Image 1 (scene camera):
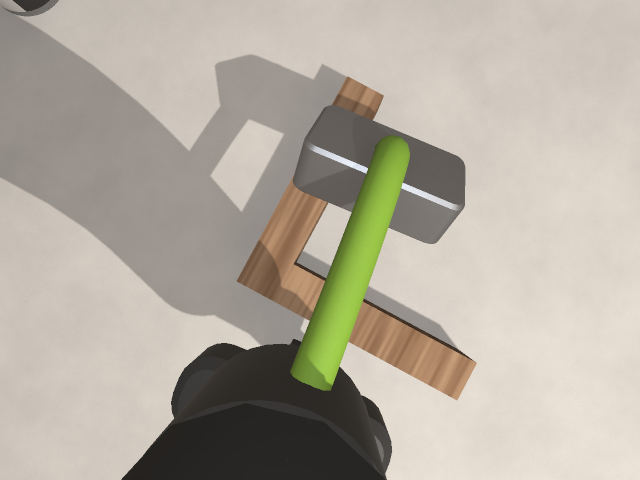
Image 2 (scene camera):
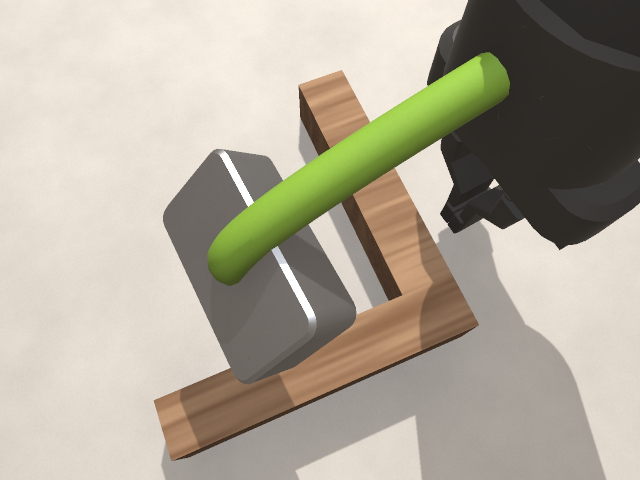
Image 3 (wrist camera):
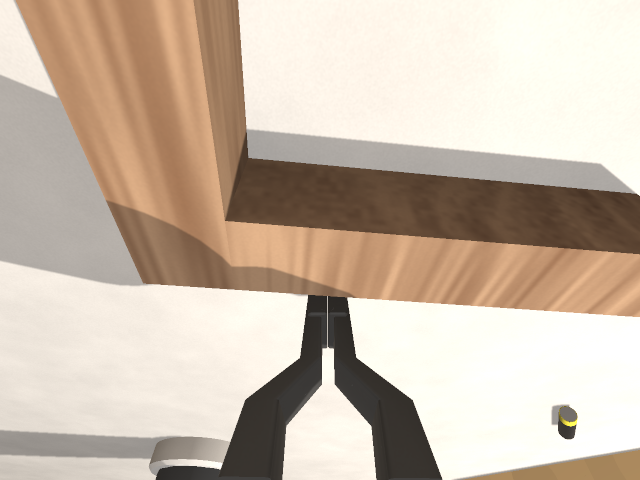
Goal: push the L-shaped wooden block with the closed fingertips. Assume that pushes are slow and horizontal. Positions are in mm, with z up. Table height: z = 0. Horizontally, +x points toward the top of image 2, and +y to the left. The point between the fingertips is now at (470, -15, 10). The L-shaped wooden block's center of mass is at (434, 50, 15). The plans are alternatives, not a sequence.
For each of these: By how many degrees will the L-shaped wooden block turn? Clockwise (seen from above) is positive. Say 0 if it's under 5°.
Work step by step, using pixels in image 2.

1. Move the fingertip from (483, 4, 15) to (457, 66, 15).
Center of mass: (343, 275)
Path: (428, 186) to (311, 232)
Looking along the push, its line passes 27 mm right of the center of mass.
Pushing on the right turns it counterclockwise.
Answer: -24

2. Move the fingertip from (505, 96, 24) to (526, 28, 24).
Center of mass: (343, 275)
Path: (253, 140) to (382, 106)
Looking along the push, its line passes 81 mm left of the center of mass.
Pushing on the left turns it clockwise.
Answer: 25
